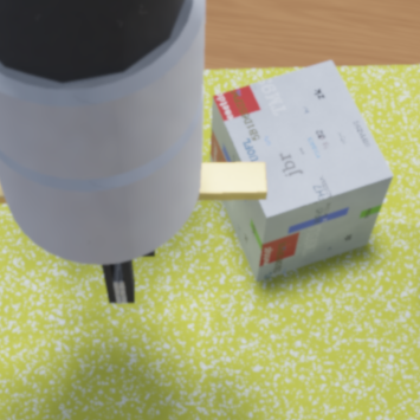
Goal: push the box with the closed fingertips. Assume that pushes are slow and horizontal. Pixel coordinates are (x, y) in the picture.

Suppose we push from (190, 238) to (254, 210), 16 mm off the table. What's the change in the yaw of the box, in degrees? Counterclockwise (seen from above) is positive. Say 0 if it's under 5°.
0
